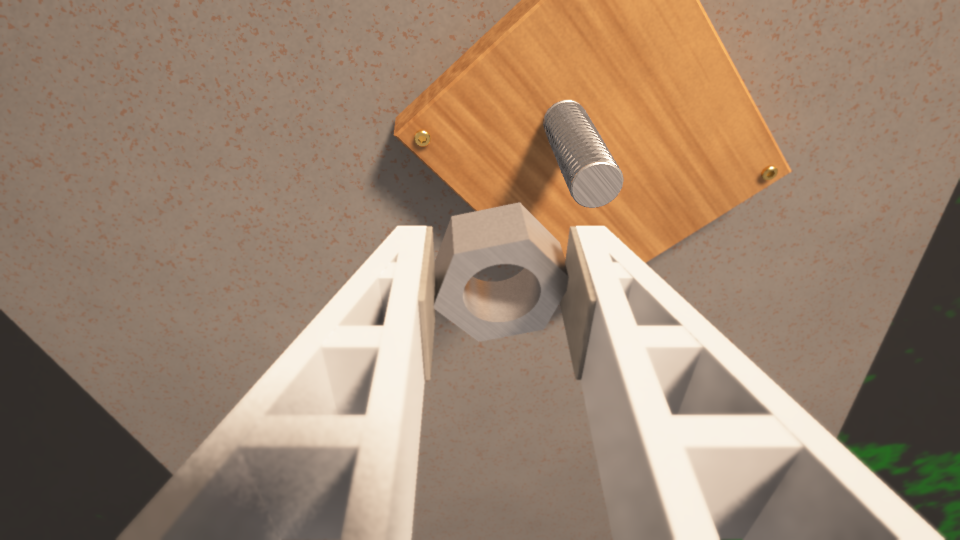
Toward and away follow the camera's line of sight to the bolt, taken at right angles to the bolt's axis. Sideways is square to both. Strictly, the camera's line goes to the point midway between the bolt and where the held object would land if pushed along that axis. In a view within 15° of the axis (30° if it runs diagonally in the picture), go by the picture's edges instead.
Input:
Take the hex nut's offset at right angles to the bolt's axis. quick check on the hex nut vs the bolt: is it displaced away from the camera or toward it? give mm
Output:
toward the camera, 12.4 mm
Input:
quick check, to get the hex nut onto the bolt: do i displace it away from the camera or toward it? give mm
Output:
away from the camera, 12.4 mm
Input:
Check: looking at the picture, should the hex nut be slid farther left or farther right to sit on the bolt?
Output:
Farther right
